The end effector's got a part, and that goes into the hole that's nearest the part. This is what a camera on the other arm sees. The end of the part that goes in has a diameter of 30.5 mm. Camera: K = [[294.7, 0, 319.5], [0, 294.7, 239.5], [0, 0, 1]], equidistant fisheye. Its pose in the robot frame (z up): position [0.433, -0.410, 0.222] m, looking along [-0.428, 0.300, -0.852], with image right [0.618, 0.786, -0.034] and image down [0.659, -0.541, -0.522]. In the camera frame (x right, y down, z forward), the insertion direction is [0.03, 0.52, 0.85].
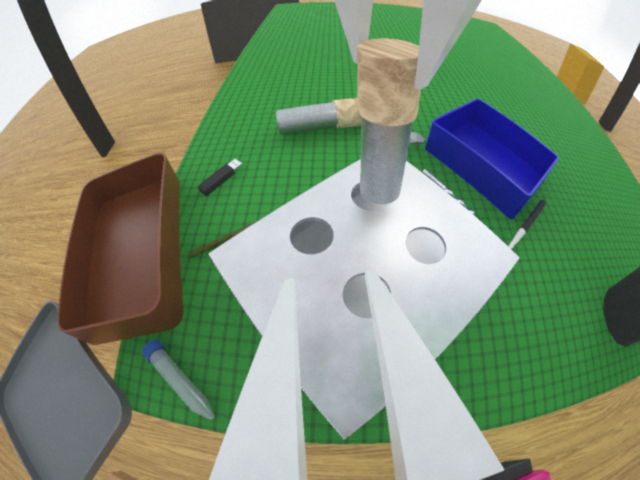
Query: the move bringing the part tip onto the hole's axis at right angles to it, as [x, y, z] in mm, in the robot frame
[-7.5, -0.6, 0.0]
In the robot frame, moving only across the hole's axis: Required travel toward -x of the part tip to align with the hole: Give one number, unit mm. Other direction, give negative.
7.5
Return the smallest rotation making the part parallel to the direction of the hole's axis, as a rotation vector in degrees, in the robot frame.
[0, 4, 0]
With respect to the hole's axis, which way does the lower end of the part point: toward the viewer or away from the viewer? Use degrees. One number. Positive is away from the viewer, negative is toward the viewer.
-2
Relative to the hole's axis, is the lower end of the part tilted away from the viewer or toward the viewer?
toward
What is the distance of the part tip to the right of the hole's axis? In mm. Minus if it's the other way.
6.3
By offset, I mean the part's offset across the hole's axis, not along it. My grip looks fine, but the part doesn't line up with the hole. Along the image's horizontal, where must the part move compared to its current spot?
To the left of it.
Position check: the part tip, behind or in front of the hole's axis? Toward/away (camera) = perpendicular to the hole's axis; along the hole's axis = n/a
in front
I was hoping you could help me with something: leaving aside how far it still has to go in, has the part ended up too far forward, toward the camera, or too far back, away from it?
forward
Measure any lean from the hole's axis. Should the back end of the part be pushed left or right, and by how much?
Right, 3°
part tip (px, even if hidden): (380, 190)
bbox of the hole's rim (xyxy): [351, 180, 390, 211]
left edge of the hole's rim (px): (351, 191)
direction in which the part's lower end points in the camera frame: [0.08, 0.56, 0.82]
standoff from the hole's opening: 11.6 mm
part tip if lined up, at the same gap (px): (372, 185)
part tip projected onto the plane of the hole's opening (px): (378, 200)
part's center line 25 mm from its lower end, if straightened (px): (384, 166)
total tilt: 4°
